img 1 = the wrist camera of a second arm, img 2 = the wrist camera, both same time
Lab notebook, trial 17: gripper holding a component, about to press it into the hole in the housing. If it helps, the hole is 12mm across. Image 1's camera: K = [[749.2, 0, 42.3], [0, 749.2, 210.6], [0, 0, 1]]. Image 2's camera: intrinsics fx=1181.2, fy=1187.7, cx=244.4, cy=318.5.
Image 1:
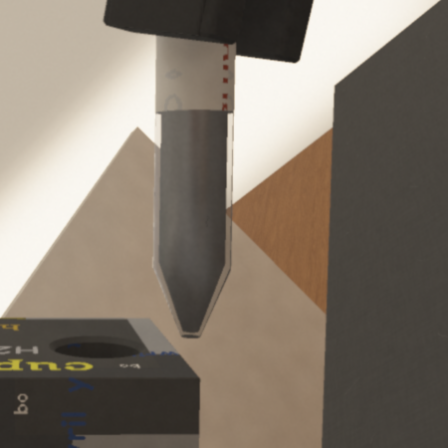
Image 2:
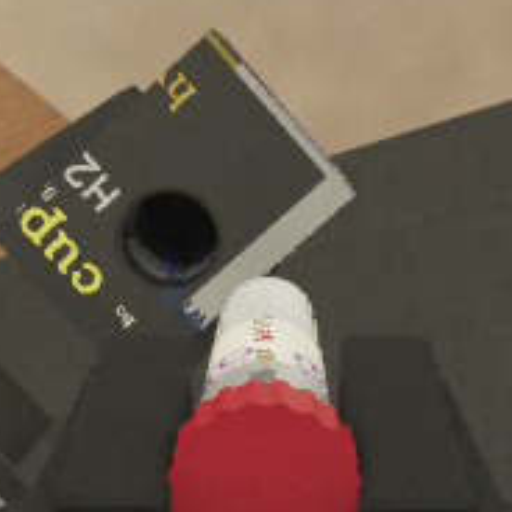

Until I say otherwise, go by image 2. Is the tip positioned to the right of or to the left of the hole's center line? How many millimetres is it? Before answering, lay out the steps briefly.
Tip at (267,307), hole at (168,241)
Gap along the axis ≈ 0.6 mm
Pushed straight in, it lands at (267,306)
Its miss has a component of 97.9 px to the right
Scale that way ≈ 8.15 px/mm
Offset = 97.9 / 8.15 = 12.0 mm
=> Right, 12.0 mm
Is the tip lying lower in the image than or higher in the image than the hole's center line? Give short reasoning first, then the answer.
Tip at (267,307), hole at (168,241)
Gap along the axis ≈ 0.6 mm
Pushed straight in, it lands at (267,306)
Its miss has a component of 64.3 px toward the bottom of the picture
Scale that way ≈ 8.09 px/mm
Offset = 64.3 / 8.09 = 7.9 mm
=> Lower
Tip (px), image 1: (190,336)
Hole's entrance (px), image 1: (96,346)
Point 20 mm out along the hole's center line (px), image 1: (98,203)
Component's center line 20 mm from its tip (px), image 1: (192,198)
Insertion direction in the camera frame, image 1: [-0.01, 1.00, 0.05]
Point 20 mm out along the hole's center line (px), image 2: (153,269)
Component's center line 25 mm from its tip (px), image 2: (266,356)
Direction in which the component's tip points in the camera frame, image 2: [0.02, -0.21, 0.98]
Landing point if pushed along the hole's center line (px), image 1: (190,340)
